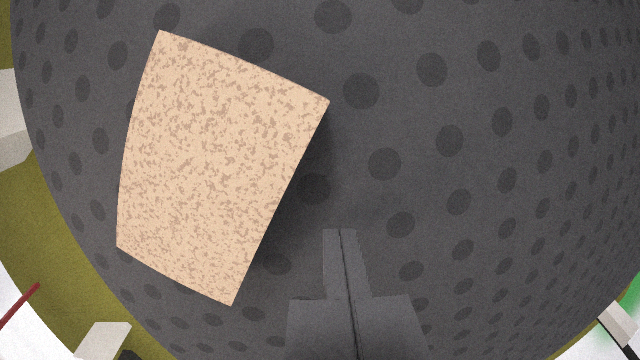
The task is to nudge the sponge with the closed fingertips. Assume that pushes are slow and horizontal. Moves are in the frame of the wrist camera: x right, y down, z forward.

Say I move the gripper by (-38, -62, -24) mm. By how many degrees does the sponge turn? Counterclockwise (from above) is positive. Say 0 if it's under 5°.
31
